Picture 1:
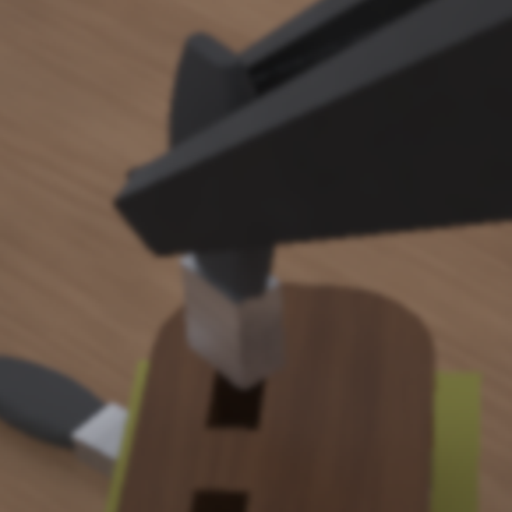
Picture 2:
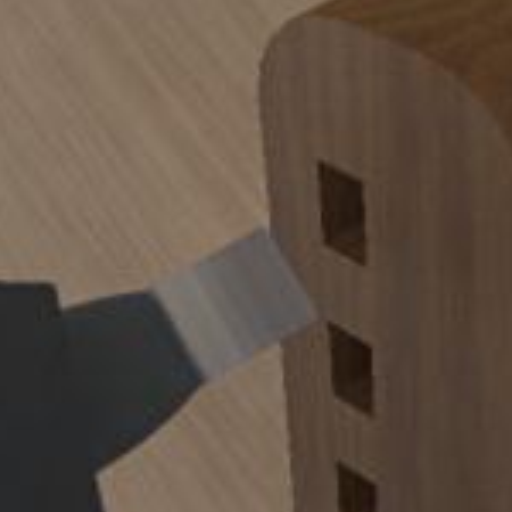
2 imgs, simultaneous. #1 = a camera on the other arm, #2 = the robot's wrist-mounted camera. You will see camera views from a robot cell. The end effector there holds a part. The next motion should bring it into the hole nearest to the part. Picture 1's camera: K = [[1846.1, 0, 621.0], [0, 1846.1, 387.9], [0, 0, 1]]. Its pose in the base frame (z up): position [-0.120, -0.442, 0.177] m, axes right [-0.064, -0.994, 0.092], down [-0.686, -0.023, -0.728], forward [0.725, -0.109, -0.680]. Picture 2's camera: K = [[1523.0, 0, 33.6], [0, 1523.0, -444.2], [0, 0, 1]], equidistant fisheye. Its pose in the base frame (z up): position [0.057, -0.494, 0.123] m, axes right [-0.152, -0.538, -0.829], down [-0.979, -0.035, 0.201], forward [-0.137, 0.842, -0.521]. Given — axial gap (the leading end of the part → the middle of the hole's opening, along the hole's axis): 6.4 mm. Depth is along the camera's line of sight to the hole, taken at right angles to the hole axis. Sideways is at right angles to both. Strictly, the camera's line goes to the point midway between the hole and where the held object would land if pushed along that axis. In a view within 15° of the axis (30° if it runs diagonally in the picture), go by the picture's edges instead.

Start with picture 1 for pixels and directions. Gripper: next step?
Twist the part 44° clockwise, as seen from its tail end. Move the part 1.8 mm to the far side. Then push it straight in.
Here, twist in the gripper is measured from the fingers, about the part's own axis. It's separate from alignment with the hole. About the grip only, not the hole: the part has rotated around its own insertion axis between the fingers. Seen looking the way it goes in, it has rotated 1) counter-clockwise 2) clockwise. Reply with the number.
2
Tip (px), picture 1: (237, 357)
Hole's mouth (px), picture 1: (236, 398)
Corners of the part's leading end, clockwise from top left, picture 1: (188, 346), (231, 324), (285, 368), (243, 391)
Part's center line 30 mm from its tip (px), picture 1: (213, 50)
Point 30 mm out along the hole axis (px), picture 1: (216, 110)
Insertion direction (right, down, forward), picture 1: [-0.09, 0.73, 0.68]
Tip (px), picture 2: (278, 278)
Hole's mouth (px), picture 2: (342, 214)
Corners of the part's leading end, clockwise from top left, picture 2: (238, 241), (265, 224), (320, 316), (291, 331)
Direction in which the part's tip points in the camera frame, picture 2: [0.83, -0.20, 0.51]
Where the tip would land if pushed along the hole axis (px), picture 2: (348, 236)
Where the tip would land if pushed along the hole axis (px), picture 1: (240, 412)
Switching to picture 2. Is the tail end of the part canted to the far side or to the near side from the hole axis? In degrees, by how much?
0°
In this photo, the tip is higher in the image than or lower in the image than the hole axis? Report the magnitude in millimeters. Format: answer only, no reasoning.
Lower, 1.6 mm
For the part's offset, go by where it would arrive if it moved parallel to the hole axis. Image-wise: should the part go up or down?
Up
